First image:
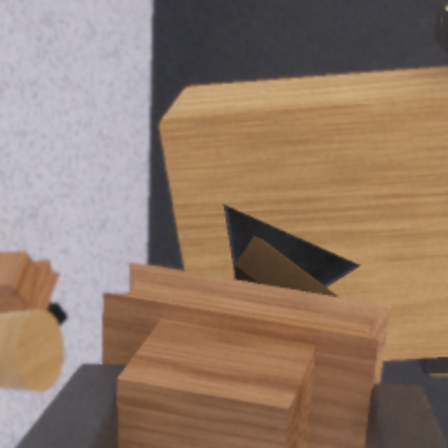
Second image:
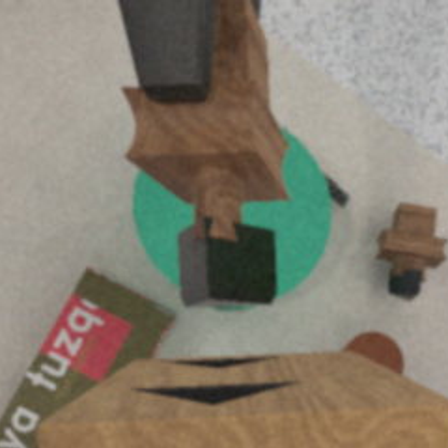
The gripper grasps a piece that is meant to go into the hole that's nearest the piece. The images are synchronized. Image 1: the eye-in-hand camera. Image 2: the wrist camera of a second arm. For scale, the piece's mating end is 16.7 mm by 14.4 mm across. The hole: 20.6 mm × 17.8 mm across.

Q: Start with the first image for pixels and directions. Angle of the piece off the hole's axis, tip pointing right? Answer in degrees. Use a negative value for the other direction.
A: 6

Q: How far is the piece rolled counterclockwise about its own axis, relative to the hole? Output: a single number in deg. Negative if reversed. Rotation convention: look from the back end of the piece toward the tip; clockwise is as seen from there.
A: -12

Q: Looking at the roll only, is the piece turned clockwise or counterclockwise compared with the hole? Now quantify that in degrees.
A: 12° clockwise

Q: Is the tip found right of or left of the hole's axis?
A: right

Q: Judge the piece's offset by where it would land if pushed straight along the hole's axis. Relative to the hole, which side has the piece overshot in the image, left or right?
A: Right

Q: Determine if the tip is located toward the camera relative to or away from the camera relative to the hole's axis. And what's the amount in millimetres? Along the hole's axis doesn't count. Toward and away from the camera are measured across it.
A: 1.7 mm toward

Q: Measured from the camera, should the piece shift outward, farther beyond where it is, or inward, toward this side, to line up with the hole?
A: Outward
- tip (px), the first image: [286, 291]
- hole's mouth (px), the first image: [276, 271]
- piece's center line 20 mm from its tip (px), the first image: [252, 354]
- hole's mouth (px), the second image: [221, 361]
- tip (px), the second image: [222, 304]
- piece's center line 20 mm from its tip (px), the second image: [217, 178]
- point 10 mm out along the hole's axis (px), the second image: [218, 301]
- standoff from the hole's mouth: 9.6 mm
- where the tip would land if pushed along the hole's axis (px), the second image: [225, 363]
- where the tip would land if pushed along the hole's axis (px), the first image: [293, 265]

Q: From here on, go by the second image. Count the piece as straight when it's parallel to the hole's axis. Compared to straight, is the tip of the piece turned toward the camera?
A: Yes
